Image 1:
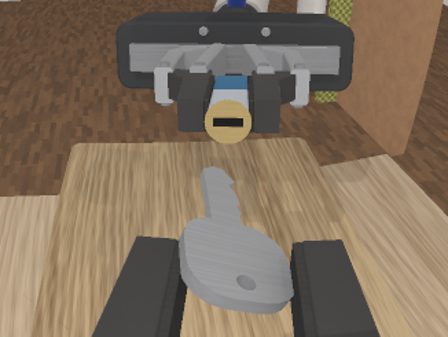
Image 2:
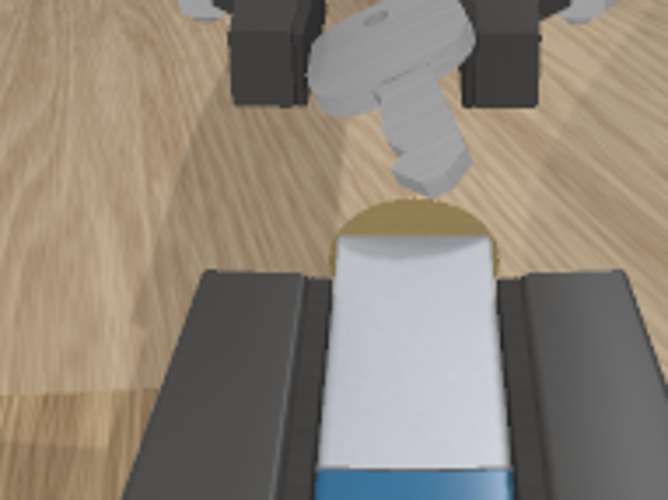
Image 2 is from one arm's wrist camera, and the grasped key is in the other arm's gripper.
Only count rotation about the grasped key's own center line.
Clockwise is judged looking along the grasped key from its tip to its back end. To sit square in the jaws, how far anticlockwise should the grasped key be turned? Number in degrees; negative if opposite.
-24
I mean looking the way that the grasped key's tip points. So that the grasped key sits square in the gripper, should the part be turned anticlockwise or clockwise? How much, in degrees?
Anticlockwise, 24 degrees
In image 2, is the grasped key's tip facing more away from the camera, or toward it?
Toward
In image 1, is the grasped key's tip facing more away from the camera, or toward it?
Away
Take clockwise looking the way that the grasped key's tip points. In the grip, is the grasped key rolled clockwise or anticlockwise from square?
Clockwise
